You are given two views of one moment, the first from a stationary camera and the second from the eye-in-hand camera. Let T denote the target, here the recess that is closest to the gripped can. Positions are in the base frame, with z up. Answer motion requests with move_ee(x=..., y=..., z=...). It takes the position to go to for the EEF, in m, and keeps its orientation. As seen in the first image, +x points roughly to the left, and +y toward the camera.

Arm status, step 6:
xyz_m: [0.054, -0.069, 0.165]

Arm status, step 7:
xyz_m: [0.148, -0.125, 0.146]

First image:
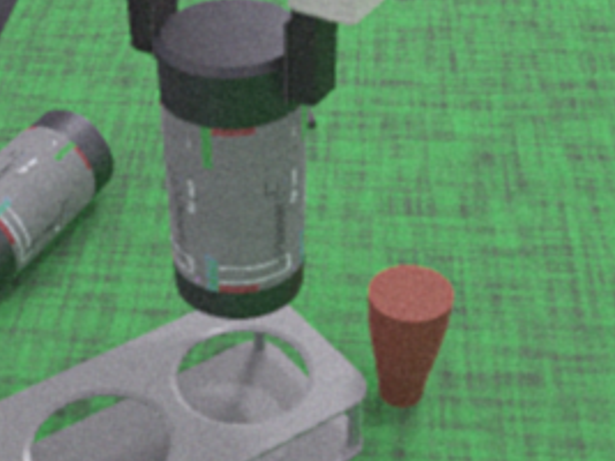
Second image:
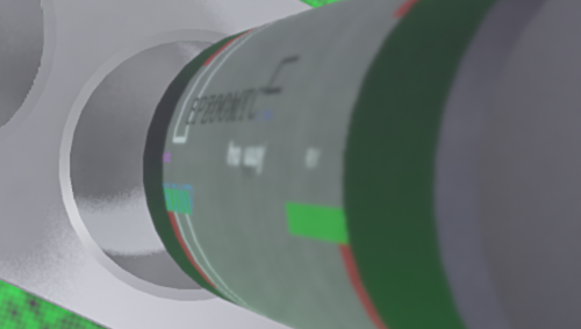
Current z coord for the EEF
0.146

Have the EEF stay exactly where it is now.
move_ee(x=0.148, y=-0.125, z=0.146)

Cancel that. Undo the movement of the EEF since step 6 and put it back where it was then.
move_ee(x=0.054, y=-0.069, z=0.165)
